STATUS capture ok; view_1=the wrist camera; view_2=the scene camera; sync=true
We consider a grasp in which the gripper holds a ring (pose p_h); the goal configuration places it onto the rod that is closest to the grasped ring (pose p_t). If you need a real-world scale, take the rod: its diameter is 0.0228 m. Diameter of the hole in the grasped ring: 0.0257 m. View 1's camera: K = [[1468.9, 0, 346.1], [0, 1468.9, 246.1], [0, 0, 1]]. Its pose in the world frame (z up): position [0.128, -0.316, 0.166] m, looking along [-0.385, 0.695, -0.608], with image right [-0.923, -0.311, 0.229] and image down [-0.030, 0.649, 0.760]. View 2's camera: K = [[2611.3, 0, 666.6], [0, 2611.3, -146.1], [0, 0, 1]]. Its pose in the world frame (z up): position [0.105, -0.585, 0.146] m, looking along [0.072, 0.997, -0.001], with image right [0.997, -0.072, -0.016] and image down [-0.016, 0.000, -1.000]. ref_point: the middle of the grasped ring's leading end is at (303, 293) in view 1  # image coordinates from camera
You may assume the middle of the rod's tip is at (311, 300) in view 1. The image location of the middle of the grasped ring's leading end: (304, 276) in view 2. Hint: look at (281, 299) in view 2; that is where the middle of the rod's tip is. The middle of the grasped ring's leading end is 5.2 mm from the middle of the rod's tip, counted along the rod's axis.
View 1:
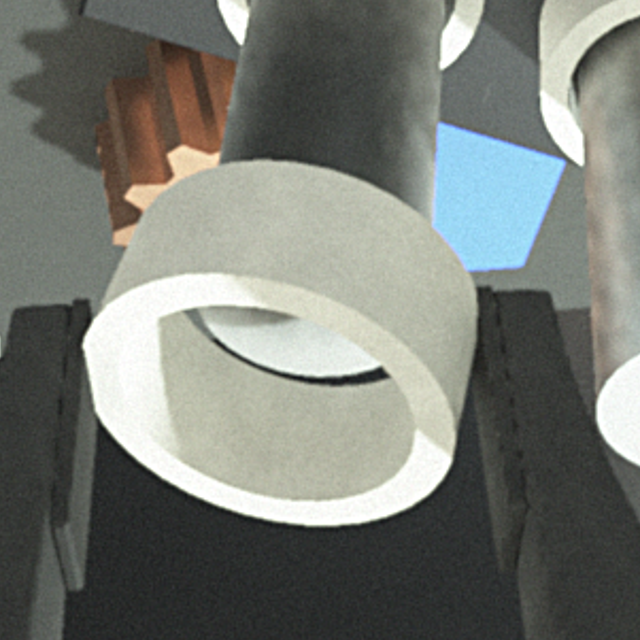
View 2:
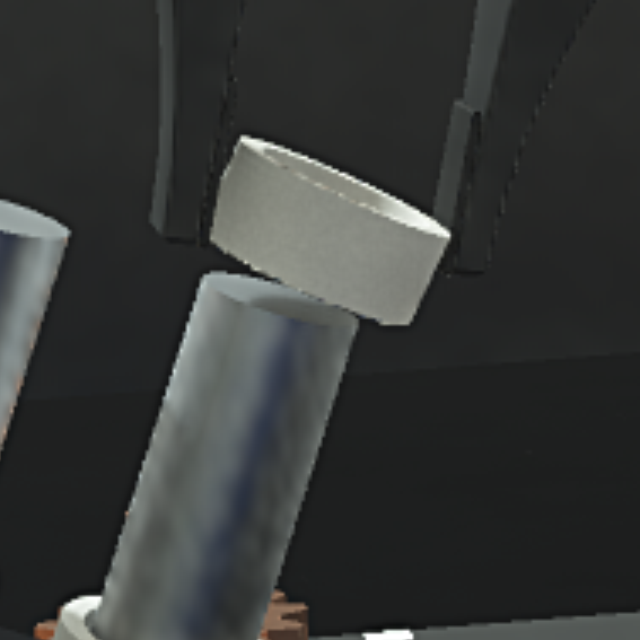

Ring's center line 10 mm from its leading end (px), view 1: (276, 377)
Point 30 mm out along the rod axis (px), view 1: (278, 570)
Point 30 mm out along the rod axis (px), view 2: (345, 96)
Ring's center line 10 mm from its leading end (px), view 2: (335, 210)
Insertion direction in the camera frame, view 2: [-0.30, 0.95, -0.02]
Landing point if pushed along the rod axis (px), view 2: (292, 311)
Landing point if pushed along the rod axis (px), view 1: (308, 252)
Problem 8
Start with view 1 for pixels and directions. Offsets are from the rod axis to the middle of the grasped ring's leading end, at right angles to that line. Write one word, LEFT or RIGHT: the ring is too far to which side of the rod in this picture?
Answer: LEFT
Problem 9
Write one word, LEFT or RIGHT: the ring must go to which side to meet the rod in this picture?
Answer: RIGHT
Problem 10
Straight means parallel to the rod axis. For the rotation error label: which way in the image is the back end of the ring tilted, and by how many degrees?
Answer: Left, 8°
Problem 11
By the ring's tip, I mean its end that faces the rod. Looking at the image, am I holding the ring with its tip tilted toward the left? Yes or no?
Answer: No
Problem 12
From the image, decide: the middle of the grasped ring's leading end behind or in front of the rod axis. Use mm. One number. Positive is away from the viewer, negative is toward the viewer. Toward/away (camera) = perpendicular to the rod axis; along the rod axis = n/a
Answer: -6.5
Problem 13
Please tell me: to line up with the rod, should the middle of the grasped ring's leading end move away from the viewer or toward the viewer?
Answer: Away
